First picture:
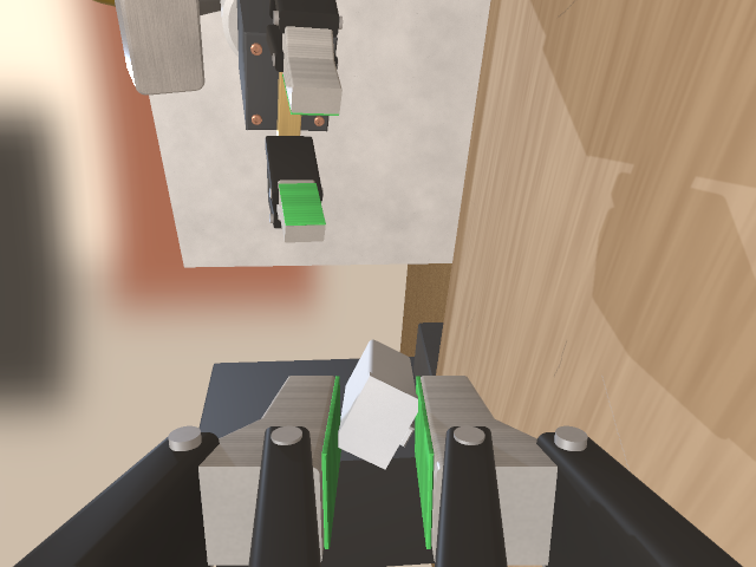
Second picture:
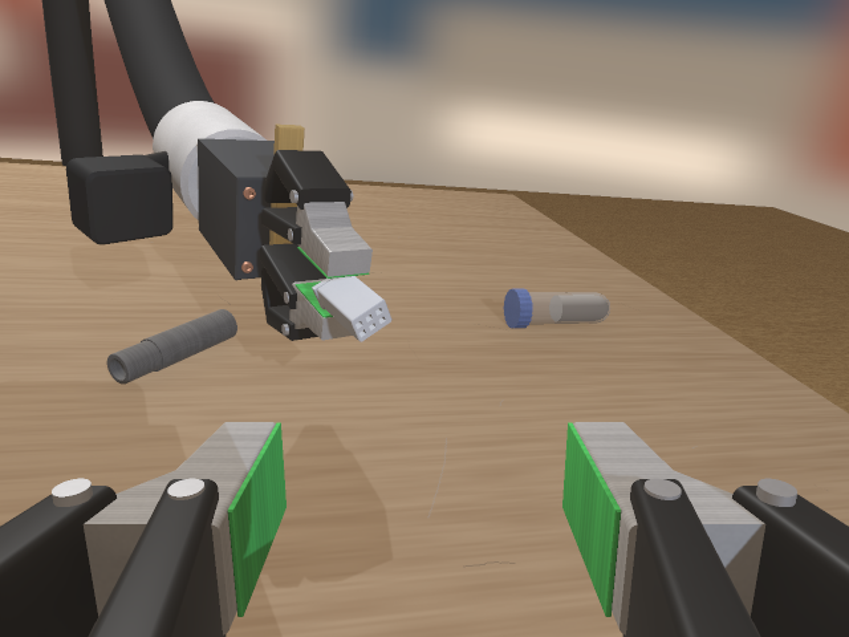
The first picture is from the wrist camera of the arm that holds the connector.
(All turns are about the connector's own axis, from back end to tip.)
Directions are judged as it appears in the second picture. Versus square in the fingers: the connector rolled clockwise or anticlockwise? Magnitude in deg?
Anticlockwise, 27°

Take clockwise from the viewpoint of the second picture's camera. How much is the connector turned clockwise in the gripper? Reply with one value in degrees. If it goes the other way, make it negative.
-27

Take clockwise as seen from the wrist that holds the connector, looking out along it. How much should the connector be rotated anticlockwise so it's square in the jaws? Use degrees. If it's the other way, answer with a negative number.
27

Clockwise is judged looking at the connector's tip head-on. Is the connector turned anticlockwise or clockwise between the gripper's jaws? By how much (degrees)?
Anticlockwise, 27°
